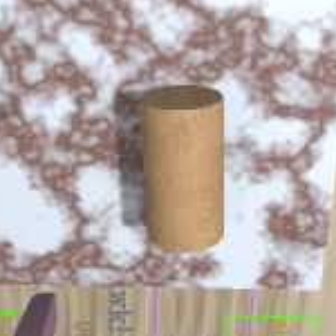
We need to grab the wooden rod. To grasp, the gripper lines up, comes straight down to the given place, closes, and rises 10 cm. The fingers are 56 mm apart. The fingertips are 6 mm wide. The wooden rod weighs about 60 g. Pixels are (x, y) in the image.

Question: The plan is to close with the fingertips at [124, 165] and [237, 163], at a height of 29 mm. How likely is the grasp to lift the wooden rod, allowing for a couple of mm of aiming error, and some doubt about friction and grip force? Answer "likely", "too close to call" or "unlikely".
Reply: too close to call
